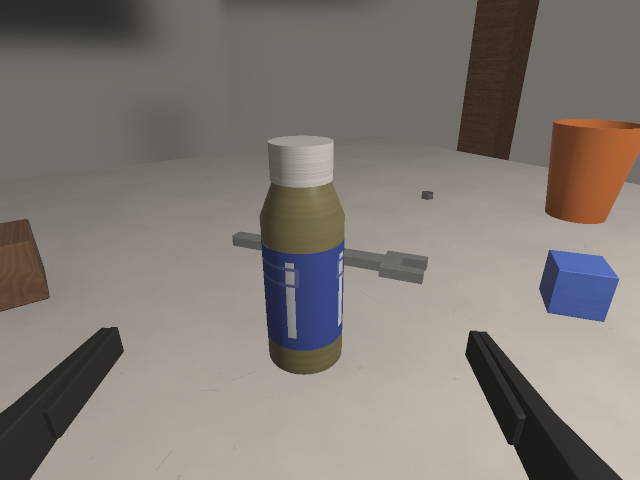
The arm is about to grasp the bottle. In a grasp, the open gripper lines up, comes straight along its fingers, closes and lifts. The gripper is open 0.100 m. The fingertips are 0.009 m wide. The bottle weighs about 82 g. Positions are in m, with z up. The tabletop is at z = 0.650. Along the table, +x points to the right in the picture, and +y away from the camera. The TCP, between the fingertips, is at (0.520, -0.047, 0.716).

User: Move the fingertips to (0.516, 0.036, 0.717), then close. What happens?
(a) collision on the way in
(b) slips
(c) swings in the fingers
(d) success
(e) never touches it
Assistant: d
